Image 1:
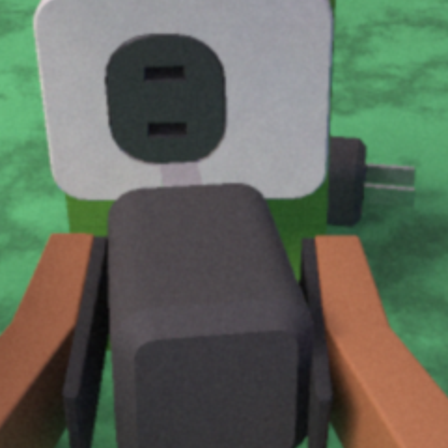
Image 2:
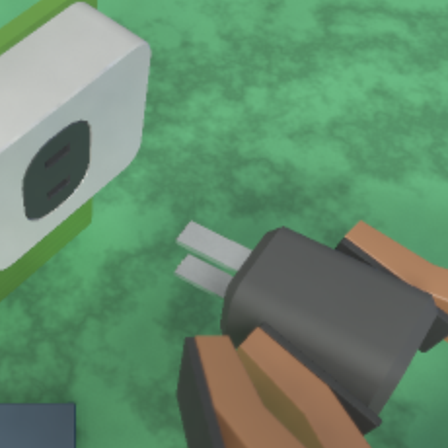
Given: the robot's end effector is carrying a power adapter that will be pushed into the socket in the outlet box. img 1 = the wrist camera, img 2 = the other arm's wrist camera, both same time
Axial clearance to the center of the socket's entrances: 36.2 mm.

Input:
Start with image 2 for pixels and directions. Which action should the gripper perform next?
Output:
Tilt the power adapter's tail end 10.3° toward the bottom of the picture, pivoting on its tip. Shift the power adapter 4.0 mm toward the bottom of the picture and 2.3 mm toward the viewer. Then slide it straight in.
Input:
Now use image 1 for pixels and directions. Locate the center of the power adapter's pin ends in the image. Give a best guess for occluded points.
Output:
[179, 200]
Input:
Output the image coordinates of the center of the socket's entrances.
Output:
[166, 102]
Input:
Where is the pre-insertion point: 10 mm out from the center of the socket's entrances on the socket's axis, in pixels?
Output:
[163, 126]
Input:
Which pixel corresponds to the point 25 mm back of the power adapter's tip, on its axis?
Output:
[193, 277]
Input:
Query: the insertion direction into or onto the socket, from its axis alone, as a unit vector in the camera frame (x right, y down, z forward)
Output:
[0.00, -0.48, 0.88]
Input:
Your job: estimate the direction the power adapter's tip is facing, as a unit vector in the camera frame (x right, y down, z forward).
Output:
[-0.14, -0.37, 0.92]
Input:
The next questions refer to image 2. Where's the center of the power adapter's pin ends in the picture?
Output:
[181, 248]
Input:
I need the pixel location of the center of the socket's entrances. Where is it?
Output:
[58, 172]
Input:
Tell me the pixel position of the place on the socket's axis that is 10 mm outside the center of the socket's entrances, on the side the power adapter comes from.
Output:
[87, 195]
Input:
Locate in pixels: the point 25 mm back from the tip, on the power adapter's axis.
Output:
[280, 298]
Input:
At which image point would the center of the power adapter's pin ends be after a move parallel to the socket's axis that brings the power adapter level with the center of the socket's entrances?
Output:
[71, 162]
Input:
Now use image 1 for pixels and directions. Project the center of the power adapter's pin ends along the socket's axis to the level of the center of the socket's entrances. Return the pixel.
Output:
[189, 103]
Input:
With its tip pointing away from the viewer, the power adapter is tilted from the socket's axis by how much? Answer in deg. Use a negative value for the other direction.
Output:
+7.7
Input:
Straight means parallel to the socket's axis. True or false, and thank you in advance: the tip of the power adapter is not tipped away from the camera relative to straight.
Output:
False
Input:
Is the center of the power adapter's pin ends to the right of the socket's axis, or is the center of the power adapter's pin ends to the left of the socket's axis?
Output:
right
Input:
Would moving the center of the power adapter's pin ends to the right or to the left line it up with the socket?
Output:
left
